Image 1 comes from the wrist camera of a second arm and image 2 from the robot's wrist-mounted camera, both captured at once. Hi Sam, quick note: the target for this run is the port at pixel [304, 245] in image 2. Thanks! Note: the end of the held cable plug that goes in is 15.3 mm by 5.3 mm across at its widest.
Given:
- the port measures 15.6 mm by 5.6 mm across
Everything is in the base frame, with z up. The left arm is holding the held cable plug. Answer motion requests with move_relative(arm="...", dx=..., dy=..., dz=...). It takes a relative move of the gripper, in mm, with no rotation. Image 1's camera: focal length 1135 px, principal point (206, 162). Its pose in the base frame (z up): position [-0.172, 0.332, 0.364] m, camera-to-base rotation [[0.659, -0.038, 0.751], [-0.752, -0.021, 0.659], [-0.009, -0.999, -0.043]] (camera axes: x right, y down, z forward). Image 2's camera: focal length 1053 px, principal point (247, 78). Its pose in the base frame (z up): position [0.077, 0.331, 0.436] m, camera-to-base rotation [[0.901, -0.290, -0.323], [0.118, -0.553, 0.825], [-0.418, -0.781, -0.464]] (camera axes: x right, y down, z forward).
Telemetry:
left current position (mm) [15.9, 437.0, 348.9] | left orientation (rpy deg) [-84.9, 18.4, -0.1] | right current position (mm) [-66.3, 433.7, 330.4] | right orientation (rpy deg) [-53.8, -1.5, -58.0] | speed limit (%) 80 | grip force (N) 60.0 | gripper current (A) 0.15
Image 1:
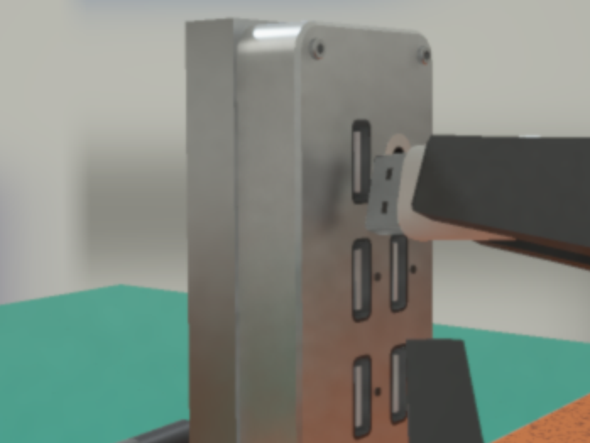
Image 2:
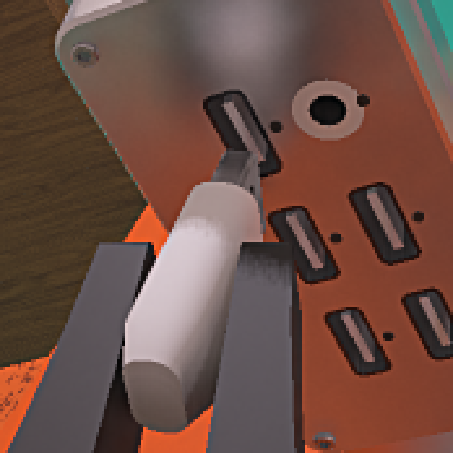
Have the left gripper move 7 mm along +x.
move_relative(arm="left", dx=7.0, dy=0.0, dz=0.0)
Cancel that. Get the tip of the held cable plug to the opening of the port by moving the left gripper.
move_relative(arm="left", dx=2.0, dy=5.1, dz=-17.6)
